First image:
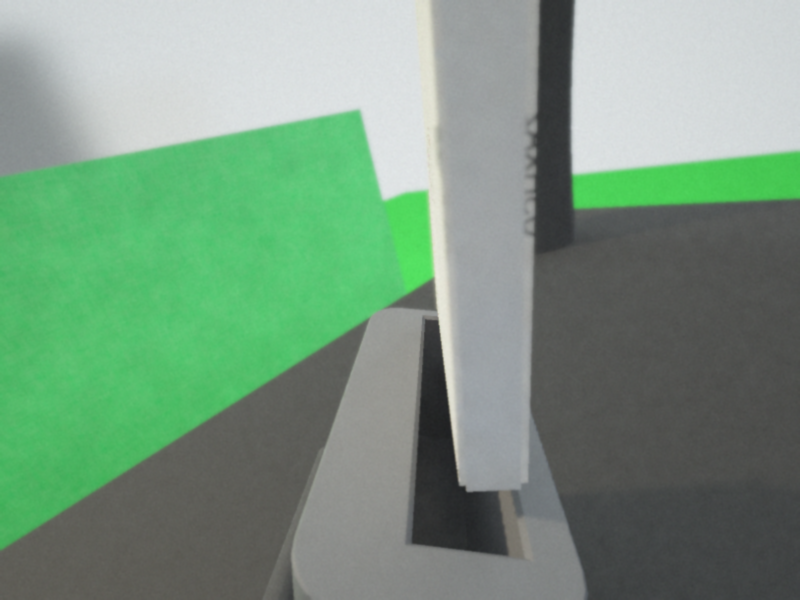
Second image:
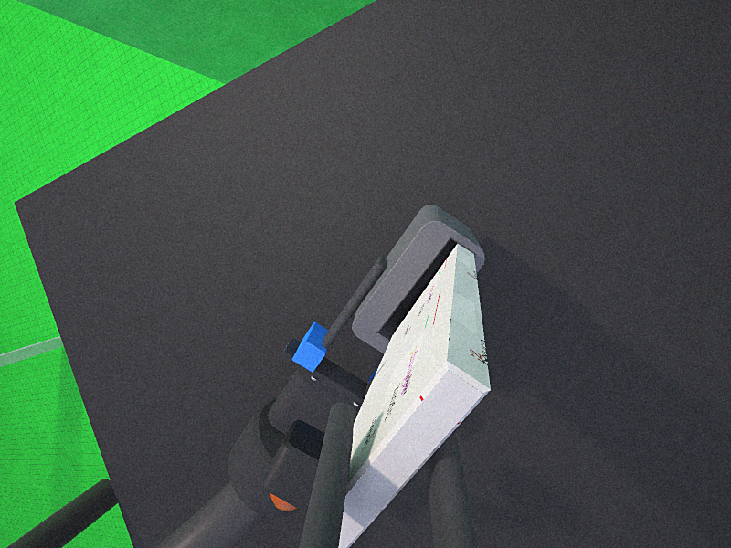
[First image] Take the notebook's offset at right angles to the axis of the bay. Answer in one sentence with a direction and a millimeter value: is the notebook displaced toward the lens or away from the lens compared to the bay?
It is displaced 3.9 mm away from the lens.
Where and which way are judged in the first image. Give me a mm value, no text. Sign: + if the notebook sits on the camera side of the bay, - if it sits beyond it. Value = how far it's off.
-3.9
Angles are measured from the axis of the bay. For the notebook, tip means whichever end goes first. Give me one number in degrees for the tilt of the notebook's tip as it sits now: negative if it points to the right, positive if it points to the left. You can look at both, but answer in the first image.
-9°
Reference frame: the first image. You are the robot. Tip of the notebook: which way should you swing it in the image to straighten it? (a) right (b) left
b
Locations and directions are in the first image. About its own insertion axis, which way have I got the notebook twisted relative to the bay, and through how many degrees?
Counterclockwise, through 3 degrees.
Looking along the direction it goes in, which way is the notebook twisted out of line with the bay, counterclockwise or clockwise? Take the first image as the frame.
It's twisted 3° counterclockwise out of line.
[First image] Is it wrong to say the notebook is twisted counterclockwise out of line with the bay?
No
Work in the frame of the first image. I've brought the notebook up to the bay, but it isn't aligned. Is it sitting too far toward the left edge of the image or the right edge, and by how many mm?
The right edge, 1.6 mm
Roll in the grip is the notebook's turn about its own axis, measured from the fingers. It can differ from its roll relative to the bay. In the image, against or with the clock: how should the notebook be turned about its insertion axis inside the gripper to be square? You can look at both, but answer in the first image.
against the clock
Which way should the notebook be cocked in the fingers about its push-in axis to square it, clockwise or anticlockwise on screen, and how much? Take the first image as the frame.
anticlockwise, 27°
